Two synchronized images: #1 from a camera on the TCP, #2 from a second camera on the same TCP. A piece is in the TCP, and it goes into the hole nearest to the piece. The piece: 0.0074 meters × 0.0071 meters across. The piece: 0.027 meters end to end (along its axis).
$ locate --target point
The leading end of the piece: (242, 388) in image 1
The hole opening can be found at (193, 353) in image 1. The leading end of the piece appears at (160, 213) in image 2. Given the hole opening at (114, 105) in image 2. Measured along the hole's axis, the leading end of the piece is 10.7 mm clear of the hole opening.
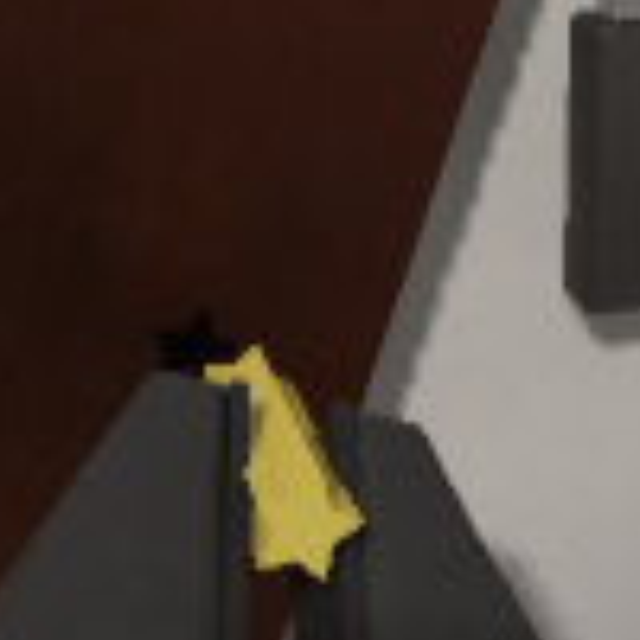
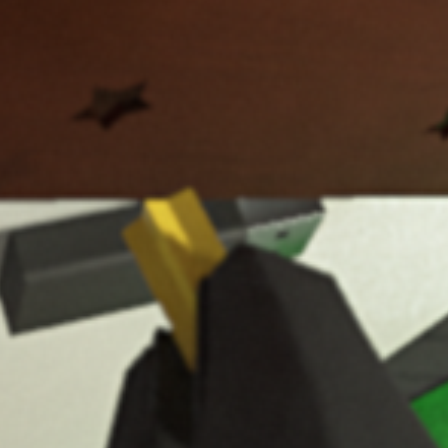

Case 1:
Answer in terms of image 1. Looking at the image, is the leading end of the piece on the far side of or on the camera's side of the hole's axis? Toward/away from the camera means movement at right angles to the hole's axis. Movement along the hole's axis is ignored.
Camera's side
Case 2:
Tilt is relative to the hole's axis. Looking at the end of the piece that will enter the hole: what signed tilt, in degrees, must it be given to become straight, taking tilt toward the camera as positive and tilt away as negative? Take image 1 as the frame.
8°
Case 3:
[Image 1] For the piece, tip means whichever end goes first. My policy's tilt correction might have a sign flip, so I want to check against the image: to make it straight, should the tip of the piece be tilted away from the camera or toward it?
The tip should be tilted toward the camera.
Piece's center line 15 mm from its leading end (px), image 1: (274, 459)
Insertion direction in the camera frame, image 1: [-0.28, -0.31, 0.91]
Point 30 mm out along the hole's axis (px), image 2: (218, 404)
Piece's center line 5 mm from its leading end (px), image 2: (184, 258)
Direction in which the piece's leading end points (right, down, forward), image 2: [-0.48, -0.76, 0.44]
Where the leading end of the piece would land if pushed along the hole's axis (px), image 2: (126, 116)
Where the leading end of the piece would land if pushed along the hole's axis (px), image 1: (218, 332)
